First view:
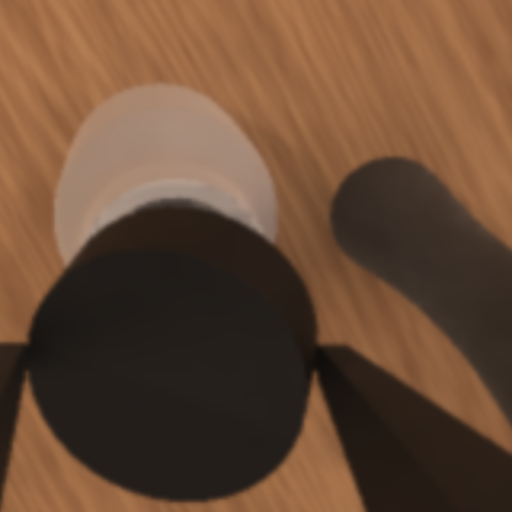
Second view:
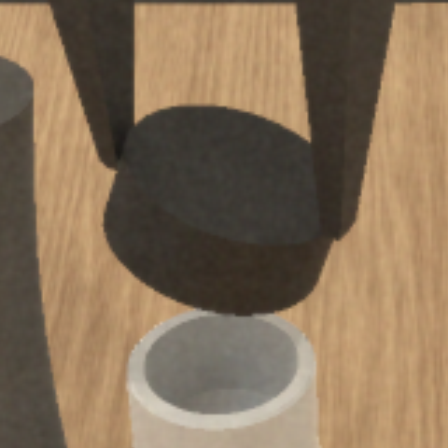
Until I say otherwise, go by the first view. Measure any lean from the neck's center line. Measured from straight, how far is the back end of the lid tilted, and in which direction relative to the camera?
7°, away from the camera
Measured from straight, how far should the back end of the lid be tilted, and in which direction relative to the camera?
7°, toward the camera
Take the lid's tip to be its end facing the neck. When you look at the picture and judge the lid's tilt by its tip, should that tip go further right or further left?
The tip should go further left.
